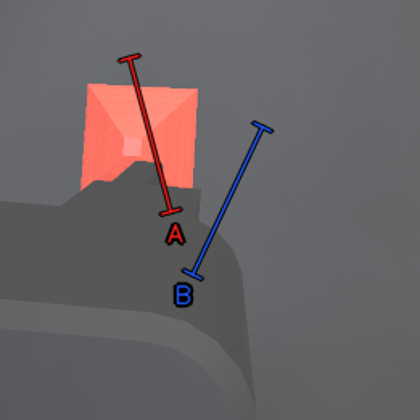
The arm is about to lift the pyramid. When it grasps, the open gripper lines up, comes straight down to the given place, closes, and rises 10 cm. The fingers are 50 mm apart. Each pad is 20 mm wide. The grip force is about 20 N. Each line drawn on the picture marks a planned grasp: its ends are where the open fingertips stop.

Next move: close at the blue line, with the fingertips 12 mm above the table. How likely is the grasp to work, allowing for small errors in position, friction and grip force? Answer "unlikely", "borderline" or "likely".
unlikely
